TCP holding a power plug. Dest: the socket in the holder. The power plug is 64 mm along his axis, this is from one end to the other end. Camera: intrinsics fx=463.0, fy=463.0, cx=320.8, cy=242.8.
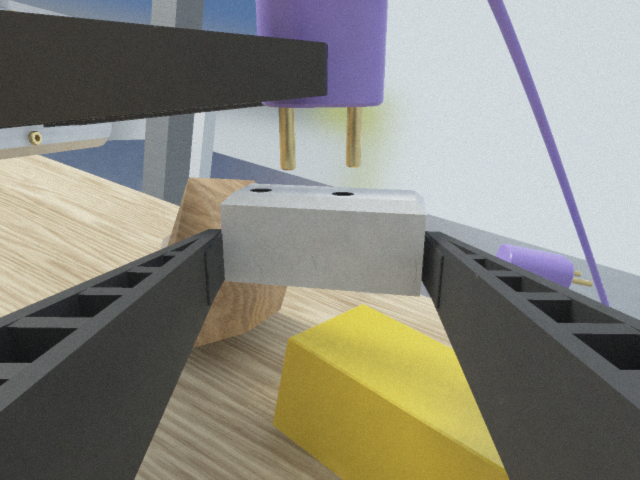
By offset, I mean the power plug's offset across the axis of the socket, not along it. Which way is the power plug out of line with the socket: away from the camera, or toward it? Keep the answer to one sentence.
It is out of line away from the camera.
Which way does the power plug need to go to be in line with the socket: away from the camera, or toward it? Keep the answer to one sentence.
It needs to go toward the camera.
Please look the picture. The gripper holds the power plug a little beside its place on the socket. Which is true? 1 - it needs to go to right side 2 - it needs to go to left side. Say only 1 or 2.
2
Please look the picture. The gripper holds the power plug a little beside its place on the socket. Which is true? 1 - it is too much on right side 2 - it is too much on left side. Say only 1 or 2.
1
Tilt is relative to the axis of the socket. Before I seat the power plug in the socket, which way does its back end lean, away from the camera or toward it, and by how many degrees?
Toward the camera, by 3.2 degrees.
